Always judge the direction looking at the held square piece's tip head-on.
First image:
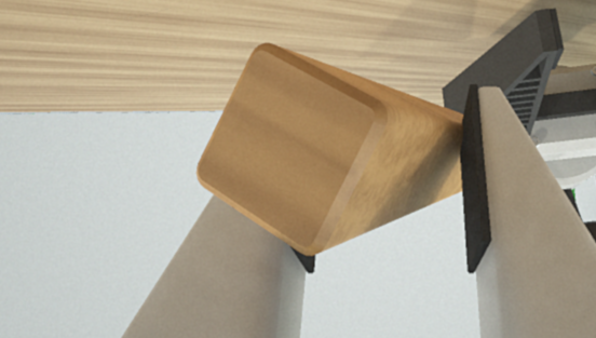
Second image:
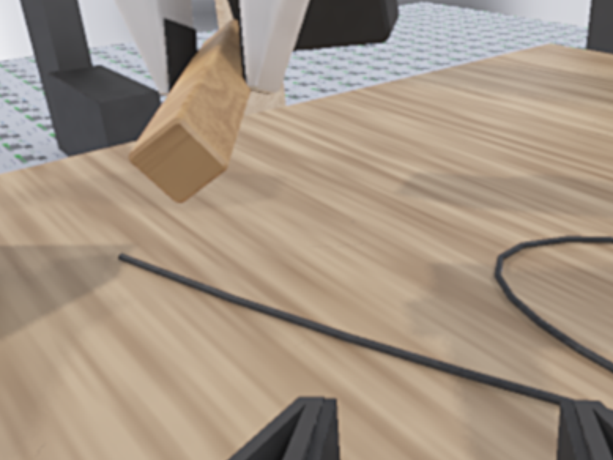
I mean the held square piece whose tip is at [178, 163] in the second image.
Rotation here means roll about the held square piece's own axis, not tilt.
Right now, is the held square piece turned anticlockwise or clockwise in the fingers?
anticlockwise
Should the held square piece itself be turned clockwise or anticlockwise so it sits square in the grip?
clockwise
